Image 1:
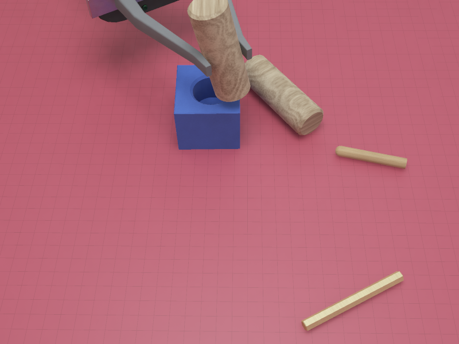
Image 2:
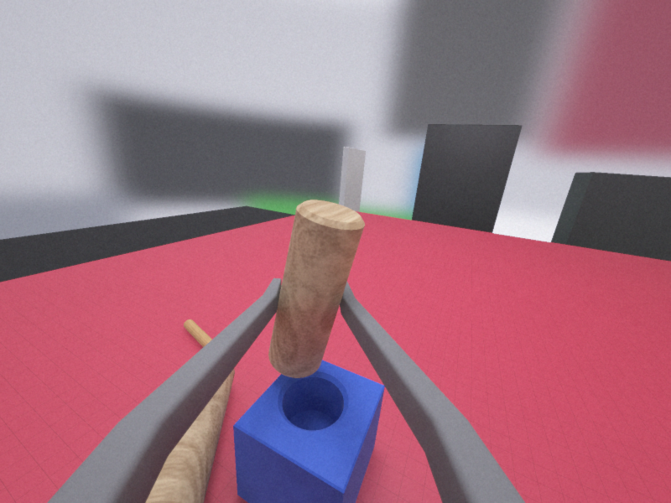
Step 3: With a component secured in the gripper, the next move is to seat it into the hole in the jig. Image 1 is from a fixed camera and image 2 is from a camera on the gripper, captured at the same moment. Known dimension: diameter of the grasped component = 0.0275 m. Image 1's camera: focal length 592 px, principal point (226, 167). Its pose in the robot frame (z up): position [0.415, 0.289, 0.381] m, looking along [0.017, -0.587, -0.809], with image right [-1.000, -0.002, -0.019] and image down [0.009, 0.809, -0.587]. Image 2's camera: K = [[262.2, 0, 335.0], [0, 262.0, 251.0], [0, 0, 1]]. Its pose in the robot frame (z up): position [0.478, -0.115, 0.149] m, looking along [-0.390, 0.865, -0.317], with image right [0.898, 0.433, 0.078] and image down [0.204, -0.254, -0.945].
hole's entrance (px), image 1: (211, 89)
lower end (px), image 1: (233, 90)
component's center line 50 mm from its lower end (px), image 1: (217, 39)
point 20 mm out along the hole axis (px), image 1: (210, 70)
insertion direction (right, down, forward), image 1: [0.02, 0.59, 0.81]
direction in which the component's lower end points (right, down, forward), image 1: [0.22, 0.60, 0.77]
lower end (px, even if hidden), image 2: (295, 357)
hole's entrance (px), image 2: (313, 397)
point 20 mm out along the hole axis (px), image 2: (315, 363)
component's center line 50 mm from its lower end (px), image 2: (315, 276)
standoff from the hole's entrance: 8.6 mm
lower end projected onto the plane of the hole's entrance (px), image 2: (294, 370)
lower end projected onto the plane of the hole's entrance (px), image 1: (233, 98)

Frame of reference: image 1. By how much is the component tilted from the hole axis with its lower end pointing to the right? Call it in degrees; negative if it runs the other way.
+12

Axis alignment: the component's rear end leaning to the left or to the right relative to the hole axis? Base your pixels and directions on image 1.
left

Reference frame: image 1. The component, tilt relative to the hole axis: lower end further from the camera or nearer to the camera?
nearer

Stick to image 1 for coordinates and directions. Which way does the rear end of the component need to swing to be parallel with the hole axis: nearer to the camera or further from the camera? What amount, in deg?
nearer, 2°

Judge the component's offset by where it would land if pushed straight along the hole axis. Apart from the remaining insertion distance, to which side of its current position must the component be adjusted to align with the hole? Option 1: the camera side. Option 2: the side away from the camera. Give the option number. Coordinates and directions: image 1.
2

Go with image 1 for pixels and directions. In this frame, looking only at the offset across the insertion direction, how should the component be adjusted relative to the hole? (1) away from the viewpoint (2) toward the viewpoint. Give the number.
1
